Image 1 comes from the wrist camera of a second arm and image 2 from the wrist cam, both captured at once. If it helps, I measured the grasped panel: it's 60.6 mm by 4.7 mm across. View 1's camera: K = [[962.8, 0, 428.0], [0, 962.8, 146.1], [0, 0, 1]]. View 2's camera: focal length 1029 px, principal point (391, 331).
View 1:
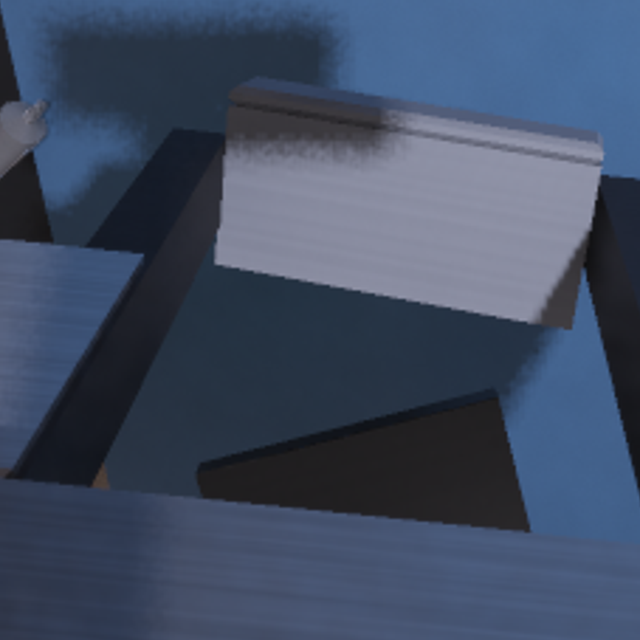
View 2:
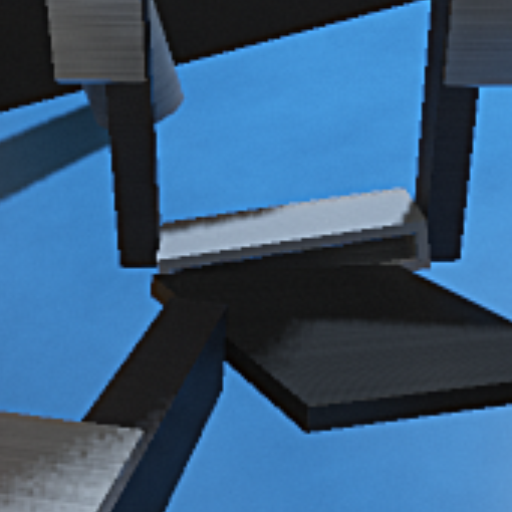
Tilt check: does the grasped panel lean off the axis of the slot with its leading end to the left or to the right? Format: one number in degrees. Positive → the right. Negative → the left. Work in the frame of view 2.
-21.2

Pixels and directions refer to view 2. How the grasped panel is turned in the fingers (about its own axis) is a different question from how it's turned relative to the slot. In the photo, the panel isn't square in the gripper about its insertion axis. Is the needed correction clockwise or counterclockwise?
Clockwise

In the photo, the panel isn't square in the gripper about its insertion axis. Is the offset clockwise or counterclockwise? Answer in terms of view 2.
Counterclockwise

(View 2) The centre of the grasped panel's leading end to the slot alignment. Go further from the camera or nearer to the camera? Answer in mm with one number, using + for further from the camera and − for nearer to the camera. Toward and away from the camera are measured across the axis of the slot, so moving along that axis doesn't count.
7

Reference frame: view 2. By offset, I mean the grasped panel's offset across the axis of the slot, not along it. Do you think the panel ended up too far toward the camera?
Yes

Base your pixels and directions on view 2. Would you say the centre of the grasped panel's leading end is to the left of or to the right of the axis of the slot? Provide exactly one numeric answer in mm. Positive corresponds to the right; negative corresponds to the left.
-4

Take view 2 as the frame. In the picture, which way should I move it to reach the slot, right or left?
right

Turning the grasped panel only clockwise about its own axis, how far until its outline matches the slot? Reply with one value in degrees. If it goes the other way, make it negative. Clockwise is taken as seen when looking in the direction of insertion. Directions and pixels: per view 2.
-12.9

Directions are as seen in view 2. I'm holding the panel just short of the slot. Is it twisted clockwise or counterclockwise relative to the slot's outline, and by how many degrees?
Clockwise, 12.9 degrees.
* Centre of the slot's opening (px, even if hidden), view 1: (395, 284)
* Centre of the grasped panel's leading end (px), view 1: (347, 430)
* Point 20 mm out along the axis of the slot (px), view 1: (383, 376)
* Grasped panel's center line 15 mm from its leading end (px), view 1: (366, 497)
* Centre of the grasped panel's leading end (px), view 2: (280, 278)
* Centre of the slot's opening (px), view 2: (296, 264)
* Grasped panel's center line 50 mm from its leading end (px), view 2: (390, 348)
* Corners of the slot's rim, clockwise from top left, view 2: (172, 271), (414, 234), (416, 258), (177, 294)
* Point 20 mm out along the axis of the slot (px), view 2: (302, 290)
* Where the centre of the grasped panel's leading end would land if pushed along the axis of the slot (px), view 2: (274, 240)
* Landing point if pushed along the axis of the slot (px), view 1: (364, 292)
